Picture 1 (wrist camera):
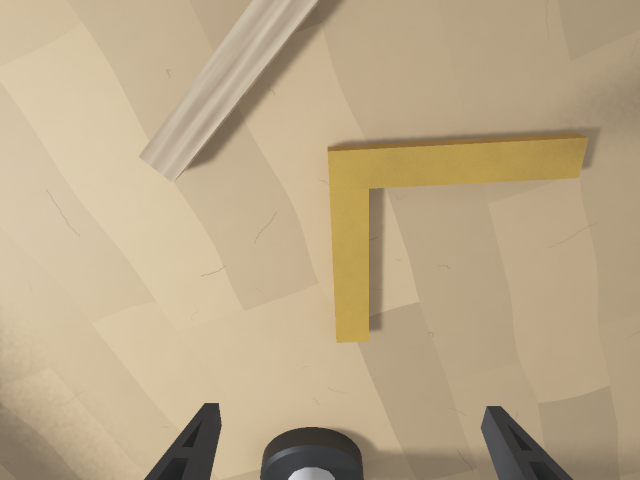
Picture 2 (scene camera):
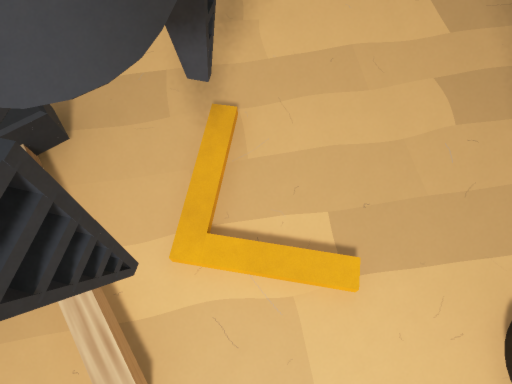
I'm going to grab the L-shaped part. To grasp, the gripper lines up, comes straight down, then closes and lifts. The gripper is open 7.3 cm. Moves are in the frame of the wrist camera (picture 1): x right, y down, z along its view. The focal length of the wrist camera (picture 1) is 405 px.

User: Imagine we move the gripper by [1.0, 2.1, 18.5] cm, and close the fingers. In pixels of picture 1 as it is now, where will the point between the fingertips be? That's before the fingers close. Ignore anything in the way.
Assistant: [345, 335]

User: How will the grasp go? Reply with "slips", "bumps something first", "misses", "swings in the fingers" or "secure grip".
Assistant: secure grip

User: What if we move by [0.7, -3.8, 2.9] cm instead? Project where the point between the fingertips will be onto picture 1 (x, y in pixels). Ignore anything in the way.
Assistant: [365, 271]
